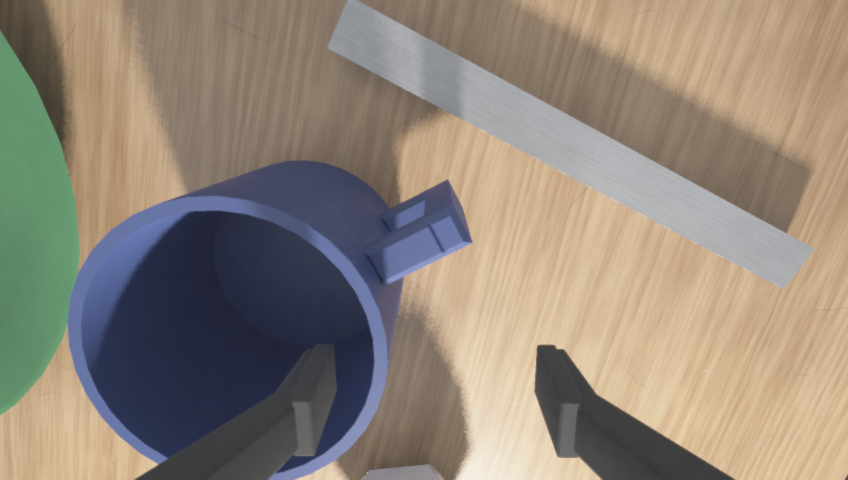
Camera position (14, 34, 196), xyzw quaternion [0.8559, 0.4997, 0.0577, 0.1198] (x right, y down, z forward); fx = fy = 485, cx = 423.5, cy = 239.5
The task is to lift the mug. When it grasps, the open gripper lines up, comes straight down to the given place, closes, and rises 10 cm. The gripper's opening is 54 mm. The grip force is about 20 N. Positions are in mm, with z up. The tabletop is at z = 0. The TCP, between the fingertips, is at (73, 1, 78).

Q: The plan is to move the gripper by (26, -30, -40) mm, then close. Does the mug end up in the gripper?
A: No
